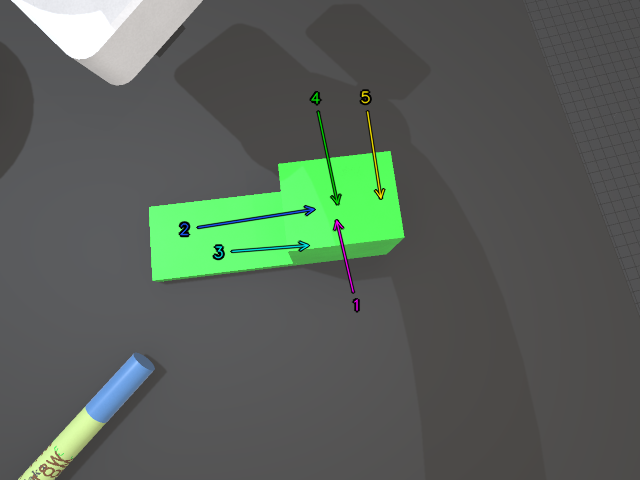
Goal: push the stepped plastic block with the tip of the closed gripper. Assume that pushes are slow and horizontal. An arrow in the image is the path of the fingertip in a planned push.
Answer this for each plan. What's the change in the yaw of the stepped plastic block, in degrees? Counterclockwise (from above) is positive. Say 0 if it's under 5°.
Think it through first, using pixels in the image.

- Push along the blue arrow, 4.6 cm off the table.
Center of mass: [313, 218]
Path: [198, 227] to [313, 209]
The line of the push goes through the center of mass.
That leaves almost no lever to turn it.
Answer: 0
